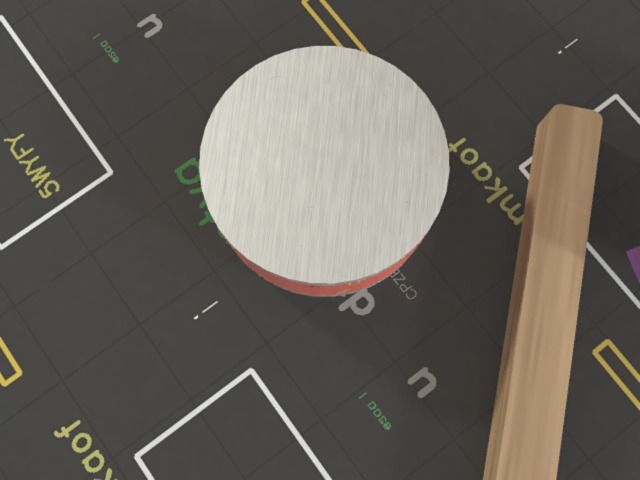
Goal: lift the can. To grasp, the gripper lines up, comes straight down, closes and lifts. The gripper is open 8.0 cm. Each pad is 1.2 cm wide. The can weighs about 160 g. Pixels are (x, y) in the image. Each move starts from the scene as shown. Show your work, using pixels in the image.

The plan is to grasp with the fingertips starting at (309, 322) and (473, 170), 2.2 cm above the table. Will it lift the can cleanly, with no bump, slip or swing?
Way in: clear.
The fingers overlap it by 1.3 cm from their tips.
They meet a corner or a slope.
That's too steep for friction to hold.
Answer: No.

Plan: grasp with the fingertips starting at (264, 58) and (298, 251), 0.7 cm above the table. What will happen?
Way in: a finger hits the can at (312, 232).
Answer: A finger hits the can on the way in.
